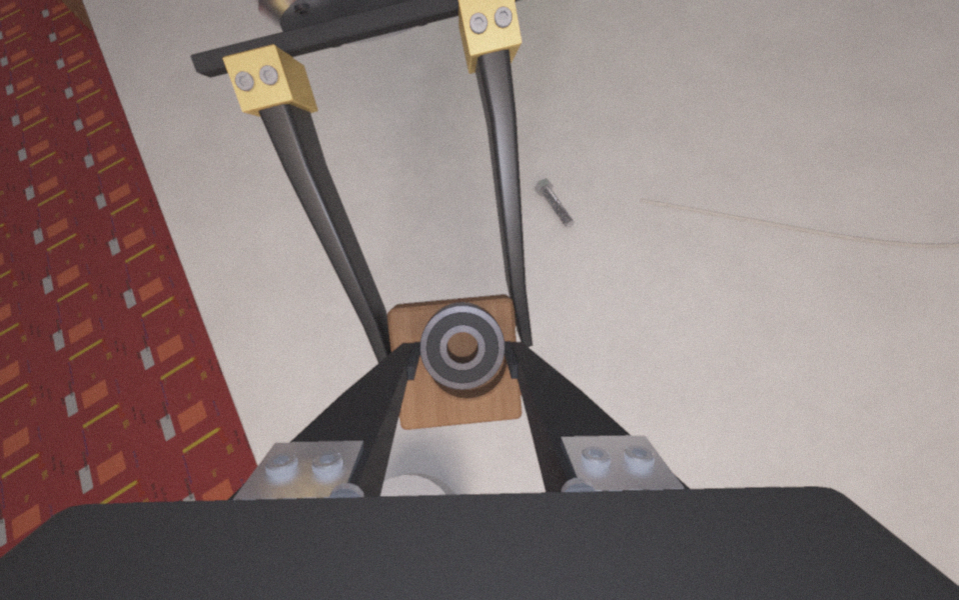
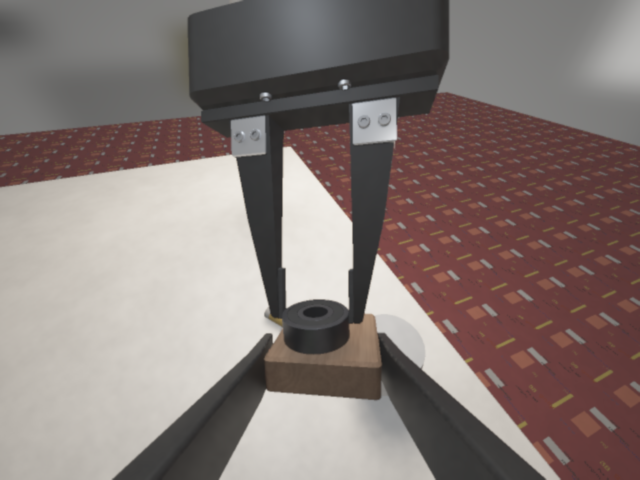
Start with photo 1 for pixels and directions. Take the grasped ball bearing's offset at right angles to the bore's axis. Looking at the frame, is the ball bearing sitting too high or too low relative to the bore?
Too high
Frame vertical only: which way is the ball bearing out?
Toward the top
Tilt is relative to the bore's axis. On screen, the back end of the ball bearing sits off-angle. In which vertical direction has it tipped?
Up
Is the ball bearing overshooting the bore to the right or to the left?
left
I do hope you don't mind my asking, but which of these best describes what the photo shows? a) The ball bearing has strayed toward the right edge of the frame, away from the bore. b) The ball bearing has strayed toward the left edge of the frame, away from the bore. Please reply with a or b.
b
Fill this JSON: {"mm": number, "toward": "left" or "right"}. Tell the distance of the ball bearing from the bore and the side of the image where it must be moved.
{"mm": 1.9, "toward": "right"}
